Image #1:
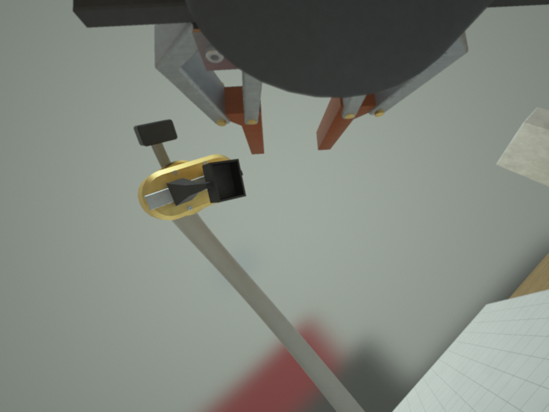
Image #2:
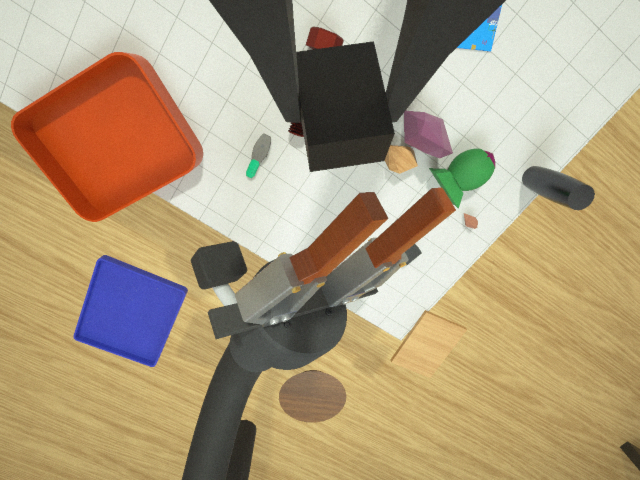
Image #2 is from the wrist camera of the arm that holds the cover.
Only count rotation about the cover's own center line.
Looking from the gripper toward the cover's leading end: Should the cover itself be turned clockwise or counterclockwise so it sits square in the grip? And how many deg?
9.0° clockwise
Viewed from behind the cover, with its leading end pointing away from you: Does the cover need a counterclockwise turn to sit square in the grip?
no
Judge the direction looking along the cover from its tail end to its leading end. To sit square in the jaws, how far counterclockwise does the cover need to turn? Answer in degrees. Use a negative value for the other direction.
-9.0
